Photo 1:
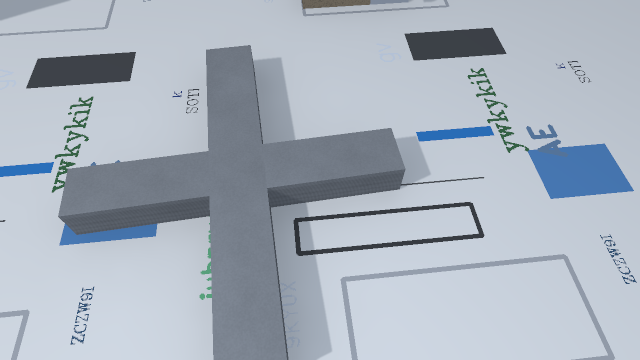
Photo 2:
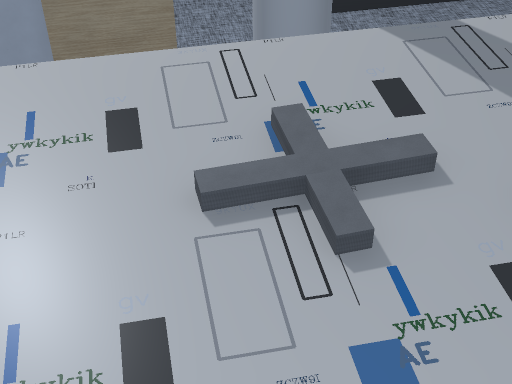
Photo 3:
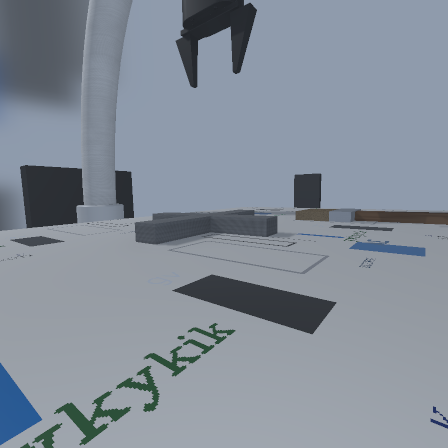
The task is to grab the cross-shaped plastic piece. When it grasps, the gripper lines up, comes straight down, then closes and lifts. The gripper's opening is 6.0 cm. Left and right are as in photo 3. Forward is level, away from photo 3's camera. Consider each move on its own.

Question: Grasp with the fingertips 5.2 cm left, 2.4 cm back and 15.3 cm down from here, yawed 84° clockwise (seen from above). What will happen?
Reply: The fingers miss it, and close on air.

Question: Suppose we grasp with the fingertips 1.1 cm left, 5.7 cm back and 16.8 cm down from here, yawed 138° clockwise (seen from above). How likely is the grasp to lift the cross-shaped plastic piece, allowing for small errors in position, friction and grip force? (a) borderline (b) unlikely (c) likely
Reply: c

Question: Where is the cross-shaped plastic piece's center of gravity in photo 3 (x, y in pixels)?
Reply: (208, 222)

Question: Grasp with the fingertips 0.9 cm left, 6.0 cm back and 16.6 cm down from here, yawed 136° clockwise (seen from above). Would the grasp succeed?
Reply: Yes.

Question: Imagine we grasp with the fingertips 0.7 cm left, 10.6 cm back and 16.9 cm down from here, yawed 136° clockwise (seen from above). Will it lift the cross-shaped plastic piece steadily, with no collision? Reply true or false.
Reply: false

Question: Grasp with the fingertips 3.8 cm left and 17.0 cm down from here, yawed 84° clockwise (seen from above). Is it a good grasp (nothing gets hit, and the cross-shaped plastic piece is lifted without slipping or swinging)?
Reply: No.

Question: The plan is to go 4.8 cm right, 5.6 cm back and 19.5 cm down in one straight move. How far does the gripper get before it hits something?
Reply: About 17.1 cm

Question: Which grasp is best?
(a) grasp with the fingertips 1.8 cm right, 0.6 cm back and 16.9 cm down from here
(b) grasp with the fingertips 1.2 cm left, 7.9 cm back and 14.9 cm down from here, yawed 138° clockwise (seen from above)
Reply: (a)

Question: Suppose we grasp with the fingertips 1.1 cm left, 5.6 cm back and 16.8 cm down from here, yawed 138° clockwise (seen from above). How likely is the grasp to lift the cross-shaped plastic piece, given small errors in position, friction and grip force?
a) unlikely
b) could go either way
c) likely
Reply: c

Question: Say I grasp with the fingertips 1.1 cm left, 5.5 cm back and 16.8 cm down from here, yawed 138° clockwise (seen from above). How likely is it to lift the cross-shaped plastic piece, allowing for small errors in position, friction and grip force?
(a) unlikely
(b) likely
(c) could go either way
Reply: b
